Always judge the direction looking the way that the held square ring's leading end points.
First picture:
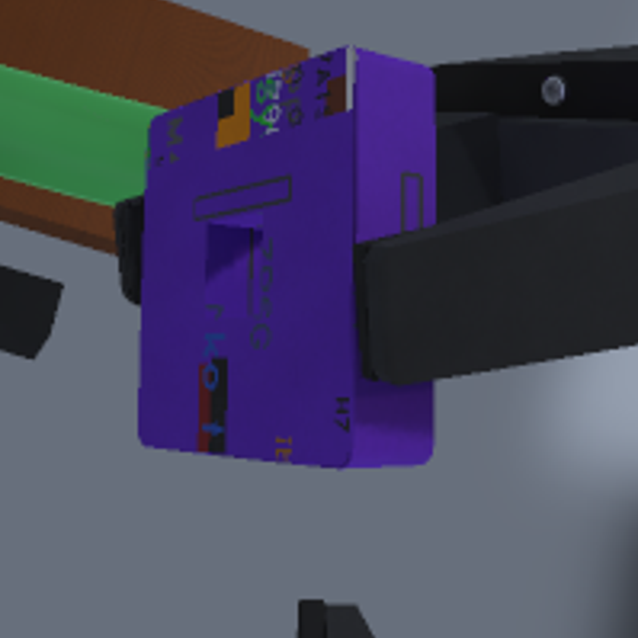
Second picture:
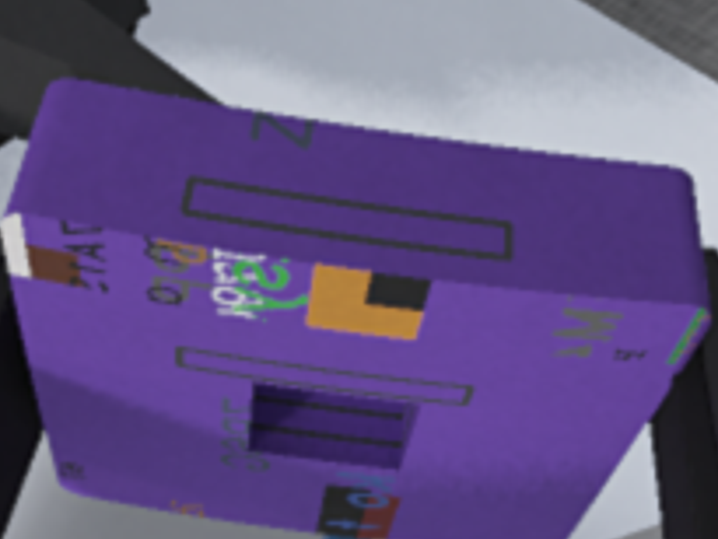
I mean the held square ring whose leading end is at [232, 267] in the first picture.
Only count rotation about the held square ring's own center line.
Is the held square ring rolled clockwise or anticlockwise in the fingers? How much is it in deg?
Clockwise, 11°

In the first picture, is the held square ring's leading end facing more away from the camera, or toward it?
Toward

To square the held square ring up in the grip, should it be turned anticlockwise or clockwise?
Anticlockwise
